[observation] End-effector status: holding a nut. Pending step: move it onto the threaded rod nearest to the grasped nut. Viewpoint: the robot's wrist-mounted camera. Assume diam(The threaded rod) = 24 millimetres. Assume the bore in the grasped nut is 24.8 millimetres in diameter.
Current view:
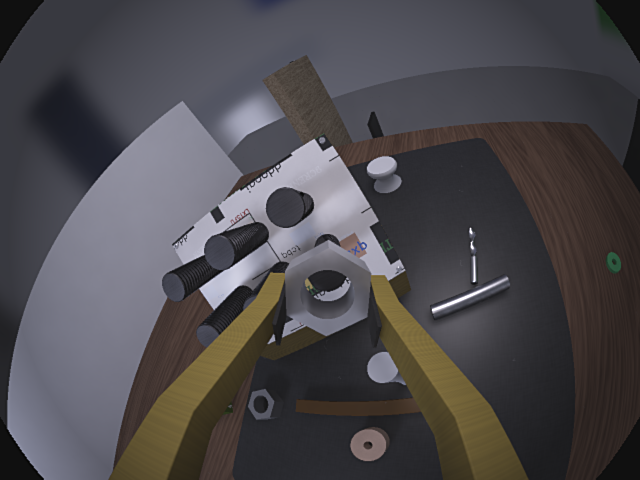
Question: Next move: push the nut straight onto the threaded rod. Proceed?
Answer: Yes. It's lined up and straight, so slide it straight on.
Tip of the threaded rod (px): (327, 274)
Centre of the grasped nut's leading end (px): (327, 280)
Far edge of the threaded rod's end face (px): (327, 291)
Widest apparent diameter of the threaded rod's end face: 37 px
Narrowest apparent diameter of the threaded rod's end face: 35 px
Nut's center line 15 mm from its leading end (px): (327, 291)
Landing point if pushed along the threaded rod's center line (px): (327, 273)
